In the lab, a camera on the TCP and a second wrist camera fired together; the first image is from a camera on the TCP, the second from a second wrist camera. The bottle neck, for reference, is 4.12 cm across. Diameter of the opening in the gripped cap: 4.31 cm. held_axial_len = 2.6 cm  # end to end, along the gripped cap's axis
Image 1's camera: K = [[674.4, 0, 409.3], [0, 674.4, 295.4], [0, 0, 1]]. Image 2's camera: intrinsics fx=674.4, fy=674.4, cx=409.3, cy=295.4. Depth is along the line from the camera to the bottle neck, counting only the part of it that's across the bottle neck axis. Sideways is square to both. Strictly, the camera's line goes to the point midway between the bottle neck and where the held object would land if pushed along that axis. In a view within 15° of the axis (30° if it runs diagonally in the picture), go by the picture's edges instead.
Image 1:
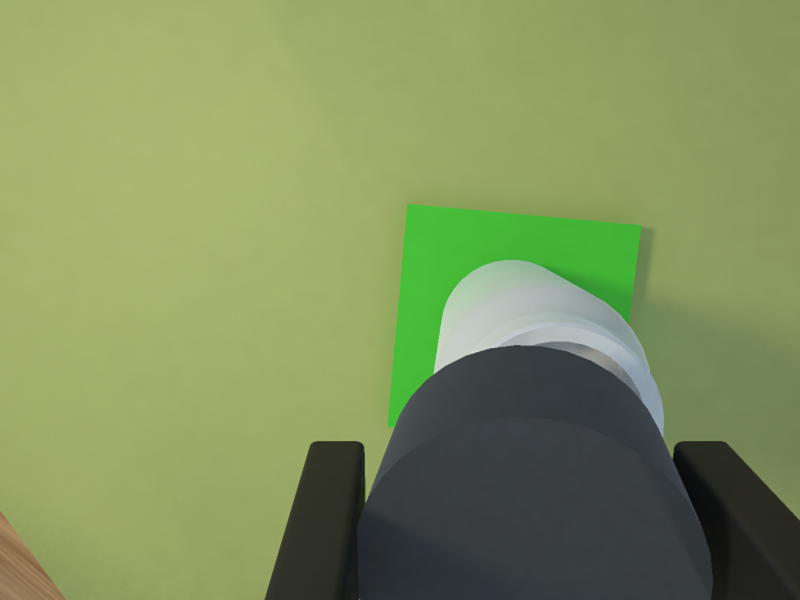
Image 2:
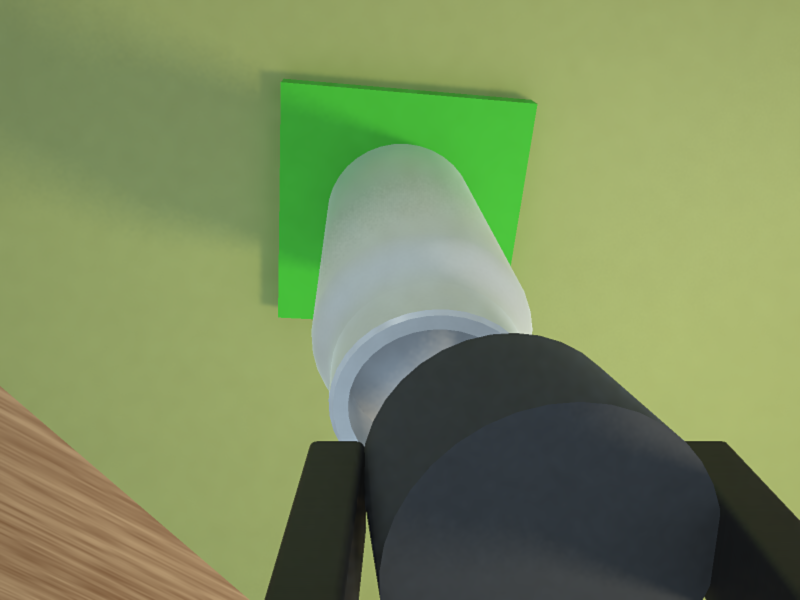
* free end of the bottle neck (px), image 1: (557, 426)
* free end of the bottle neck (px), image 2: (435, 406)
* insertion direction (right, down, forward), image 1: [0.07, -0.11, 0.99]
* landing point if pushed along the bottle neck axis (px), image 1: (513, 435)
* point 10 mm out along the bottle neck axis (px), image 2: (440, 437)
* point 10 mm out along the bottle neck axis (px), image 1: (566, 442)
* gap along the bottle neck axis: 20.4 mm
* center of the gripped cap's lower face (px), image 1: (523, 474)
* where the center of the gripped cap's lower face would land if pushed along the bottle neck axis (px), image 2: (479, 395)
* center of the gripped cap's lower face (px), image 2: (499, 463)
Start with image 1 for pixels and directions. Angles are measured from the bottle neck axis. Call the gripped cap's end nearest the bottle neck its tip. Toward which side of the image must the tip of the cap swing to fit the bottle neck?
Left
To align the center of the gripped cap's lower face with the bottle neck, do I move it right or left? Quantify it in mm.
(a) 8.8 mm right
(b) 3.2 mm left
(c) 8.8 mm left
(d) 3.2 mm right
a
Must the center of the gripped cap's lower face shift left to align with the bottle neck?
no
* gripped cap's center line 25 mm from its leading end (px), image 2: (552, 559)
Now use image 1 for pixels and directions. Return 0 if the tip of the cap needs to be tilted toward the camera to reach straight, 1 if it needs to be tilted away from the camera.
1
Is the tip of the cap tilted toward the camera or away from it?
toward
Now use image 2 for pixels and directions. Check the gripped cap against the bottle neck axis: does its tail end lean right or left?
right
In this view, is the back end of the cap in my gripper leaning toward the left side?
No
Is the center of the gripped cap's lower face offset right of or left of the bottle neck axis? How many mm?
right, 8.9 mm
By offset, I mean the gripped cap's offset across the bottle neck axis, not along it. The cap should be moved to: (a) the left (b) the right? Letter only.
a
